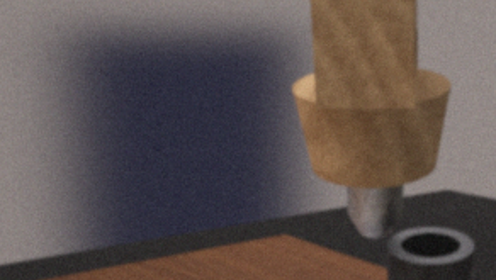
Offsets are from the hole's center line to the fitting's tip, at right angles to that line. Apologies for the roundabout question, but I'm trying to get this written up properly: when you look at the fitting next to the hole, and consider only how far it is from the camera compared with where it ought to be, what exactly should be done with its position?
Move it closer to the camera
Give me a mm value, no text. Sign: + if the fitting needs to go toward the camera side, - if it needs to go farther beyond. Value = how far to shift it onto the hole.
3.5
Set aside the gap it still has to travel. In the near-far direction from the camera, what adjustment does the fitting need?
Move it nearer the camera.
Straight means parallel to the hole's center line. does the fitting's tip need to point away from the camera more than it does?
no
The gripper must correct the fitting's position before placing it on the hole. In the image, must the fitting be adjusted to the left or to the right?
To the right
